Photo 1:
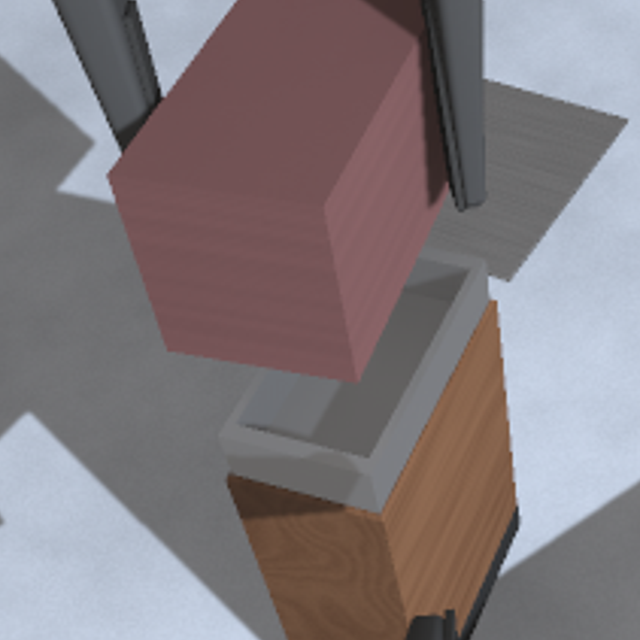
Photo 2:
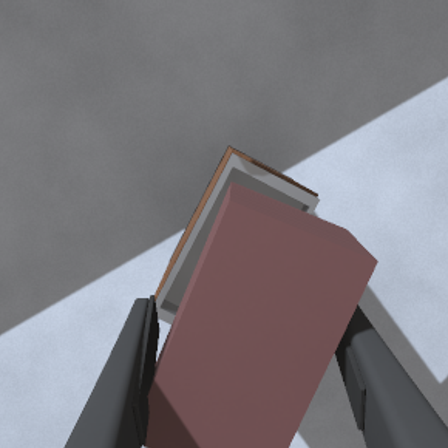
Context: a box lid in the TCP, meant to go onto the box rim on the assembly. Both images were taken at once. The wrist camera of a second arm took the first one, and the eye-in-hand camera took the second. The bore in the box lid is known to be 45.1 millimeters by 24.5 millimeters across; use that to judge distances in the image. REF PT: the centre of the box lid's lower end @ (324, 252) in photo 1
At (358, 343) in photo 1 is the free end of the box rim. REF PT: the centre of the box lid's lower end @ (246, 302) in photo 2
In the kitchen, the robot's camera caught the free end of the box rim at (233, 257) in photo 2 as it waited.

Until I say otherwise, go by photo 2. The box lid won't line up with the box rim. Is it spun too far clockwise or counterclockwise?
It's spun 5.0° too far counterclockwise.
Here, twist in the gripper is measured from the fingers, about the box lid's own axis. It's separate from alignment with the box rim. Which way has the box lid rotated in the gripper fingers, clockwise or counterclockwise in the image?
Clockwise
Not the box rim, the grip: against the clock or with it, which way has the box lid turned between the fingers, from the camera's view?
with
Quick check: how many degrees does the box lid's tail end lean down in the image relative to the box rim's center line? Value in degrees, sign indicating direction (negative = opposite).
2.2
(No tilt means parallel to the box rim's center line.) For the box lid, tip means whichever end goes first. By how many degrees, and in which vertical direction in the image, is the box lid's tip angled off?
2.2° up
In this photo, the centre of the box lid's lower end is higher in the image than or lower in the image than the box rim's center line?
Lower
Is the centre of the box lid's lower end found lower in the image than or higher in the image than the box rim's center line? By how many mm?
Lower, 8 mm
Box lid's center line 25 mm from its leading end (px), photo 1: (294, 104)
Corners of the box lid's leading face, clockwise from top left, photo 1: (296, 142), (462, 164), (358, 385), (167, 352)
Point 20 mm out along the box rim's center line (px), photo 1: (335, 241)
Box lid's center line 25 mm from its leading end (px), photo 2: (248, 344)
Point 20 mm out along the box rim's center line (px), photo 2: (235, 276)
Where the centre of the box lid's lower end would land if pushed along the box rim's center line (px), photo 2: (244, 289)
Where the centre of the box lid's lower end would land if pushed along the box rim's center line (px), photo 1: (337, 307)
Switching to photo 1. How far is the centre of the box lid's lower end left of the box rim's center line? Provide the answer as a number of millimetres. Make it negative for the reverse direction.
2
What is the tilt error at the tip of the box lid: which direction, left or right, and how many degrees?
Left, 1.5°
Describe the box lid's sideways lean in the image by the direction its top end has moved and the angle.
Right, 1.5°
